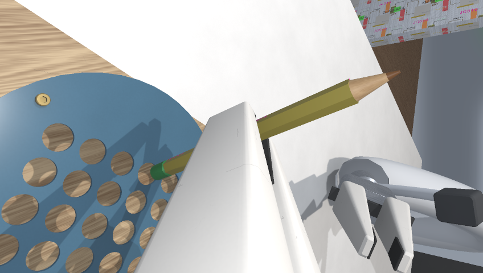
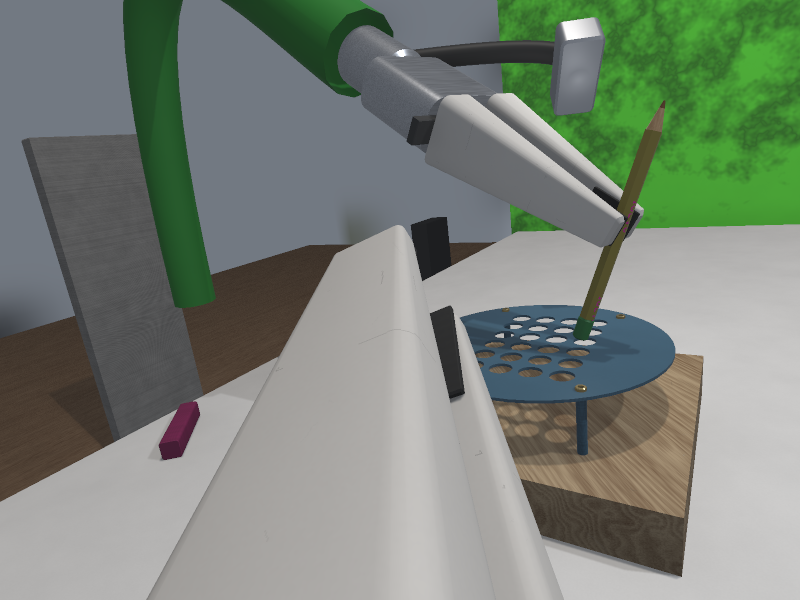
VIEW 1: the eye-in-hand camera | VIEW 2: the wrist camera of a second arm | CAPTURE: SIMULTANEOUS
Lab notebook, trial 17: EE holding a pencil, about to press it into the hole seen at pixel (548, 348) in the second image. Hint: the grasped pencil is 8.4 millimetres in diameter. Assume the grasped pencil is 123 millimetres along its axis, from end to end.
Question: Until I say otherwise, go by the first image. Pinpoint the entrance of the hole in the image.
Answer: (136, 202)
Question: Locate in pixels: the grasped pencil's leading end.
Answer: (156, 173)
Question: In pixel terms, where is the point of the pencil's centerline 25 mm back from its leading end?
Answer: (185, 160)
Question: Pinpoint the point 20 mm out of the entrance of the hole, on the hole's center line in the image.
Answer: (157, 208)
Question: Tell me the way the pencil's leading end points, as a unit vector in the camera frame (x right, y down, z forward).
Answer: [-0.74, 0.31, 0.59]
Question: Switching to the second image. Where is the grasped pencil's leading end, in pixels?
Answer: (579, 338)
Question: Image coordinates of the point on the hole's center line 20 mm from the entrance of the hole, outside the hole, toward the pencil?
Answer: (546, 315)
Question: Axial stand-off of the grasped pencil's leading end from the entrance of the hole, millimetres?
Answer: 7.9 mm
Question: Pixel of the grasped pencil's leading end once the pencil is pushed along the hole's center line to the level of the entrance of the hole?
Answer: (580, 351)
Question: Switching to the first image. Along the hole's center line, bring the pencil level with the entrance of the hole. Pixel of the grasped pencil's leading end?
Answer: (148, 171)
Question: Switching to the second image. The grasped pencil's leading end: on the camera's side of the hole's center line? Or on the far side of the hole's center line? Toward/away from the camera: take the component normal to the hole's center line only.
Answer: Camera's side
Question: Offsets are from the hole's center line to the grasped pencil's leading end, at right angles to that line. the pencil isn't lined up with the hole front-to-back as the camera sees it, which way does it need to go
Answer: back, away from the camera
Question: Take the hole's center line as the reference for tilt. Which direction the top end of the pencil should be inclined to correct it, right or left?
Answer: It should be inclined to the left.
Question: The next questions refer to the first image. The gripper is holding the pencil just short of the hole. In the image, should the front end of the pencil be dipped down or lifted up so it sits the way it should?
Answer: up
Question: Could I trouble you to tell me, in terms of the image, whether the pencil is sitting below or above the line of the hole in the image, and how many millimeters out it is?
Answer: Above, 17.3 mm
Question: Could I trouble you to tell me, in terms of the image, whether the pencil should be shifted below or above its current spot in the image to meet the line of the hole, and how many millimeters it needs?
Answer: Below, 17.3 mm
